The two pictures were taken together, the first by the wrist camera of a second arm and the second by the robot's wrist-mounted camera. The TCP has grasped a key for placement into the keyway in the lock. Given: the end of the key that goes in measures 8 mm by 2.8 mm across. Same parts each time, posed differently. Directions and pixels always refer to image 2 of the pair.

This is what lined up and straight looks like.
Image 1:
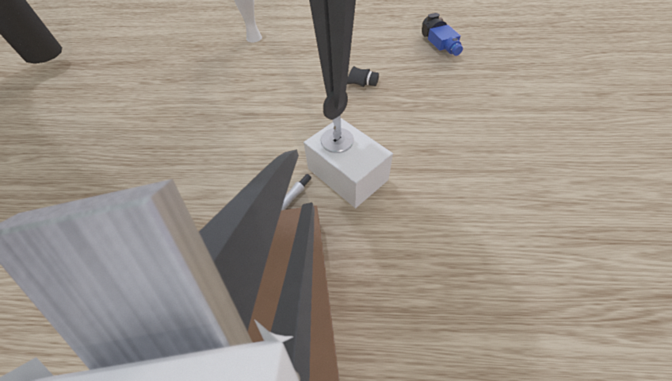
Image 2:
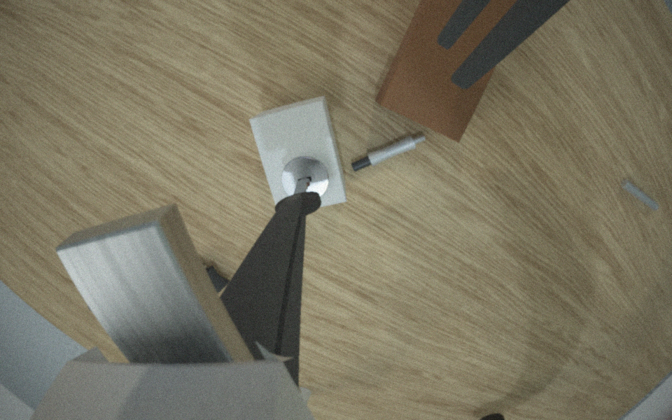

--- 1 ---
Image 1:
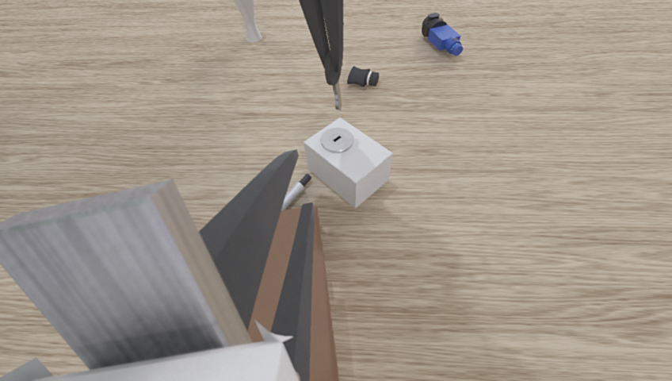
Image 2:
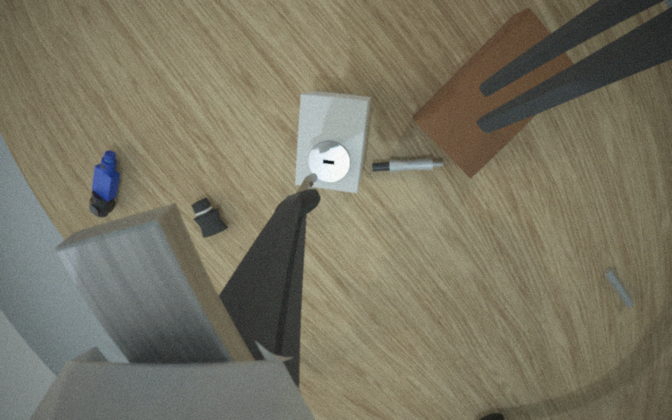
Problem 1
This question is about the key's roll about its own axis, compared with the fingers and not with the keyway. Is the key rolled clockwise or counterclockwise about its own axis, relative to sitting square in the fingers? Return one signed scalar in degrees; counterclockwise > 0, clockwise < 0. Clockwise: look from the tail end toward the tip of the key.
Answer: 9
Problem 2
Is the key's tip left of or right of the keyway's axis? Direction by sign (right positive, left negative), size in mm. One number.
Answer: -5
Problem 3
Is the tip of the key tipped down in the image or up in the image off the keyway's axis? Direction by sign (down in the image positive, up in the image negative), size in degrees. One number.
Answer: -6
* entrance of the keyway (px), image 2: [328, 162]

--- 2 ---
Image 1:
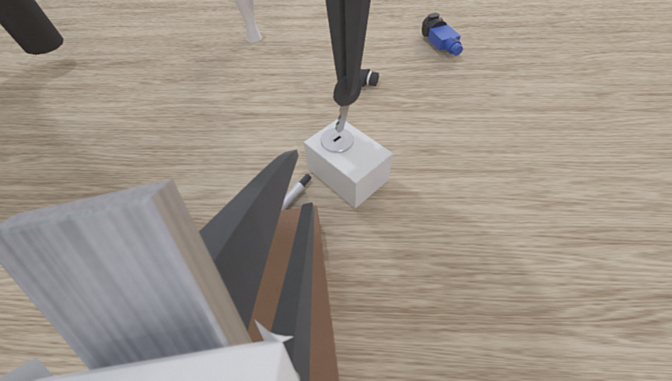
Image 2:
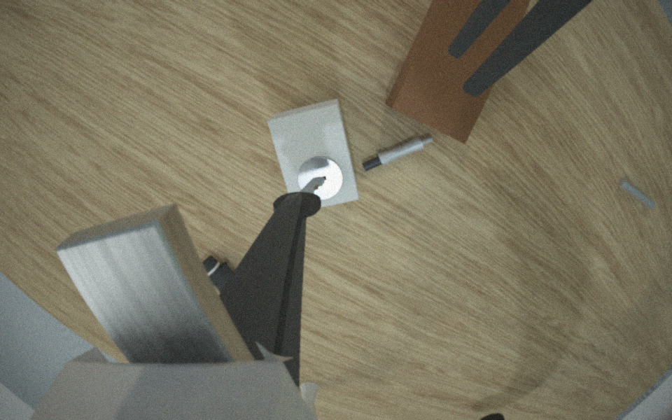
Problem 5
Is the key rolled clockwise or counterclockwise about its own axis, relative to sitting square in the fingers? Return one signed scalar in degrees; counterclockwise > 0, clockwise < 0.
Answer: -11
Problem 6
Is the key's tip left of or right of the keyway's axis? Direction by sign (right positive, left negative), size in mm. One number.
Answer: 0
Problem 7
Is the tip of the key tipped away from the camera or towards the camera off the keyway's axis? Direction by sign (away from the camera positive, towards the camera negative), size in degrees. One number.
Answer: -5
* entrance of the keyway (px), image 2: [320, 179]
